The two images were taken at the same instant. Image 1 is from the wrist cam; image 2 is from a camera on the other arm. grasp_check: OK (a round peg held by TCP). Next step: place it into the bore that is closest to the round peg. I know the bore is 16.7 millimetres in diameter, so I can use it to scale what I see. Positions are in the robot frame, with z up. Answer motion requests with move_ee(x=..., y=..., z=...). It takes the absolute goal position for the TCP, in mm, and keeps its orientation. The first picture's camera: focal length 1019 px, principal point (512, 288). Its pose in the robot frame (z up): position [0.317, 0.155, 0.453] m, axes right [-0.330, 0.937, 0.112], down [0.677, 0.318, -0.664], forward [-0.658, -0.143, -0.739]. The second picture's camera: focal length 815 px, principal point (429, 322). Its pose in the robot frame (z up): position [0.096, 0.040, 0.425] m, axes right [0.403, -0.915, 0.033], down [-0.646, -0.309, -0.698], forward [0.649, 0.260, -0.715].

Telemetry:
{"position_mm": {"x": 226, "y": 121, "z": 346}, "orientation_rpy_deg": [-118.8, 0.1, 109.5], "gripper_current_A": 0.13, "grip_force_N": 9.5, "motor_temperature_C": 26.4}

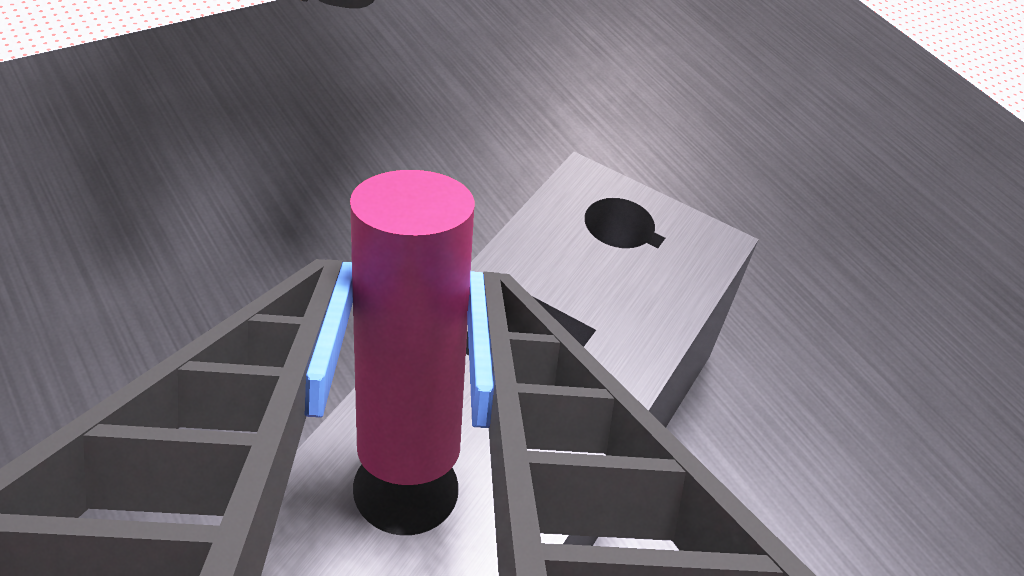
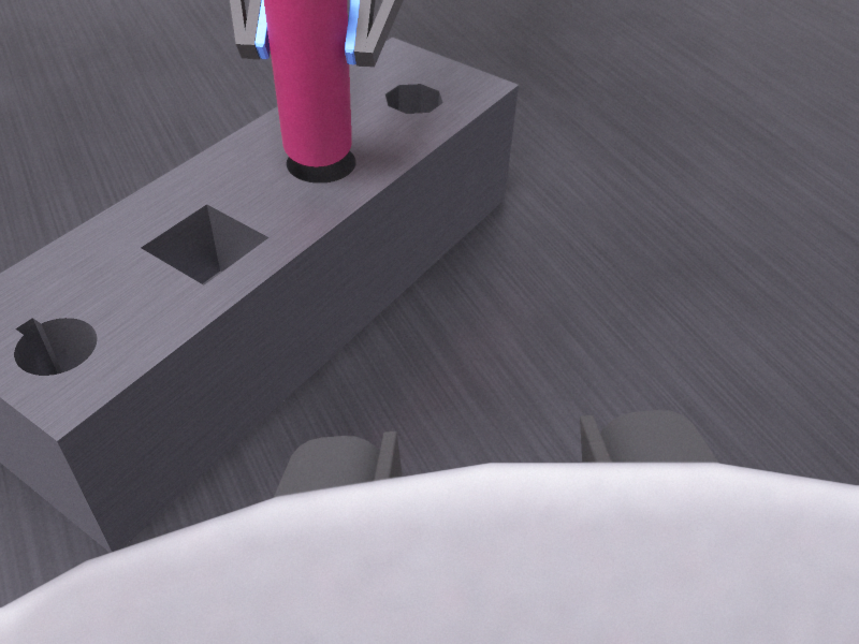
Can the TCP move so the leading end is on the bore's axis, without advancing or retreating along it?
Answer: move_ee(x=229, y=122, z=346)
